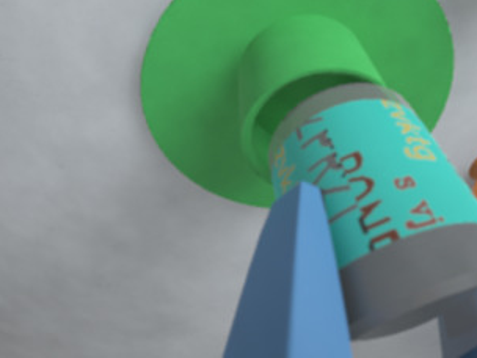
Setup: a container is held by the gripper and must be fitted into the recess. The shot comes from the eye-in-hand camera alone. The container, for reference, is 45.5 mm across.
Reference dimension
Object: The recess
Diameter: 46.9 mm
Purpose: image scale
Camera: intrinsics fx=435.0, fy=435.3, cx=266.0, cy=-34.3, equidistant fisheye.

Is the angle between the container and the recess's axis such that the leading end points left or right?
Left
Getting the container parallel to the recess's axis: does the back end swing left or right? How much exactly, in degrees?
2 degrees left
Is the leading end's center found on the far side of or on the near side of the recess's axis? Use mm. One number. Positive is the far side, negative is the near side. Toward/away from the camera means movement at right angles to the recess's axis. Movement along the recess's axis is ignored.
-6
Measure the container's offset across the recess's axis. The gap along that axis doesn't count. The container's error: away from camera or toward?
Toward the camera.
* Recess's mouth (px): [322, 137]
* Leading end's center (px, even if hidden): [343, 143]
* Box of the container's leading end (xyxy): [274, 85, 407, 191]
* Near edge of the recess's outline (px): [302, 82]
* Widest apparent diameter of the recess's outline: 141 px
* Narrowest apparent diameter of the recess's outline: 105 px
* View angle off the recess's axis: 40 degrees
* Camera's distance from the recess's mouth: 14.8 cm
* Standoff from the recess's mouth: 13 mm
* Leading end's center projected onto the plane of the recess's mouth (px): [334, 119]
